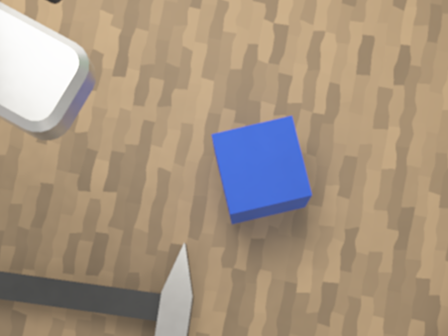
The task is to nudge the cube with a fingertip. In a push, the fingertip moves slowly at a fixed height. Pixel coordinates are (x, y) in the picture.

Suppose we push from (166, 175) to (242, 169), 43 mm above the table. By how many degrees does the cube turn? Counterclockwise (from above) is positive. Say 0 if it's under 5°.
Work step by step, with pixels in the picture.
In the picture, it goes mostly right.
The center of mass is at (260, 172). Projected to the push's height, it's at (261, 168).
The push's line passes through the center of mass.
Pushing right, through the center of mass, slides it with almost no turn.
Answer: 0
